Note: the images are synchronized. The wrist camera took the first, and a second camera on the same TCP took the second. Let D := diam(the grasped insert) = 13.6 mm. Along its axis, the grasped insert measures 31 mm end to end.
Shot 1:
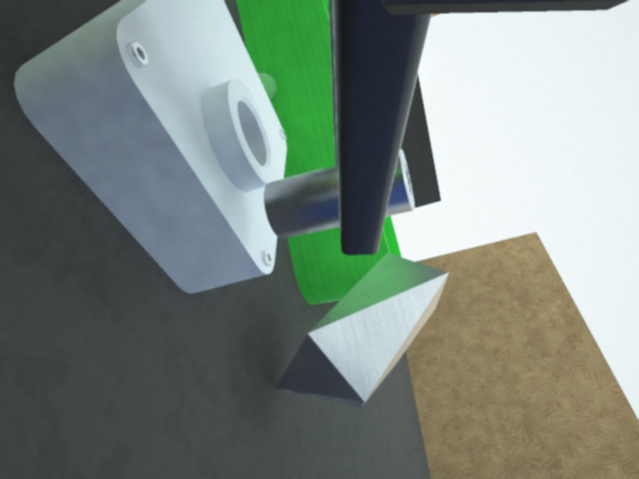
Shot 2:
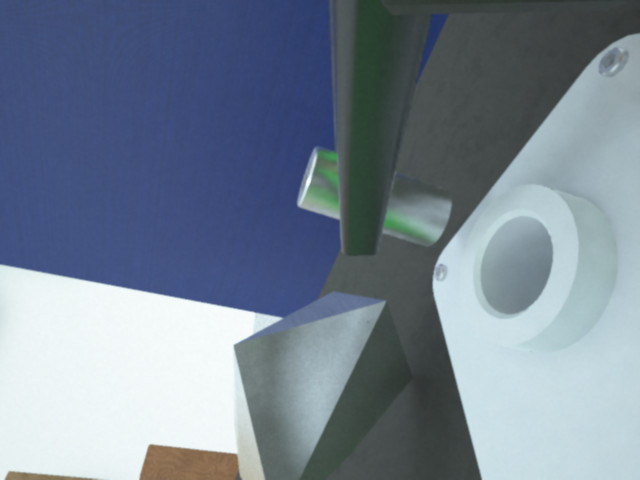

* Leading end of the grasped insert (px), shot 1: (276,210)
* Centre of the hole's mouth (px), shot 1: (255,132)
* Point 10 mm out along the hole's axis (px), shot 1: (291,120)
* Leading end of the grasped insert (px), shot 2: (435,217)
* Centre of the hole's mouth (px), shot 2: (508,263)
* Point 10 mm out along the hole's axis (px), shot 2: (457,250)
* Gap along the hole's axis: 3.3 mm
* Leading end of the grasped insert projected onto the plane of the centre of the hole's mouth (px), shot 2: (447,221)
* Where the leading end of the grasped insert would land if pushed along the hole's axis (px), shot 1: (264,214)
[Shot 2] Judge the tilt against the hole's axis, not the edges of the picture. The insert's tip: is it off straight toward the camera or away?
Toward, by 4.2°.
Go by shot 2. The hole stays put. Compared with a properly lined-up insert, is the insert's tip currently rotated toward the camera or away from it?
The tip is rotated 4.2° toward the camera.
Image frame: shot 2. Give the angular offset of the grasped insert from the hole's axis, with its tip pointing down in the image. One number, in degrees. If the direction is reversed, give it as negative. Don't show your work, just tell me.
3.0
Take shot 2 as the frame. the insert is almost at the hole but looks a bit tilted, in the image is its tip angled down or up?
its tip is angled down.
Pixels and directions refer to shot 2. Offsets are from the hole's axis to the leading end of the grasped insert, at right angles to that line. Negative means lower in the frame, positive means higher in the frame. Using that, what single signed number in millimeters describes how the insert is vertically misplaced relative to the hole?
+5.0 mm
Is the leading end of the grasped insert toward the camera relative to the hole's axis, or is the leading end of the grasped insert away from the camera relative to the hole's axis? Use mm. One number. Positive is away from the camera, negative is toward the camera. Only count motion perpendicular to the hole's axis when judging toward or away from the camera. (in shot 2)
23.7
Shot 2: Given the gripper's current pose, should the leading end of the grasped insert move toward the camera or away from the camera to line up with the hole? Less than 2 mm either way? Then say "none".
Toward
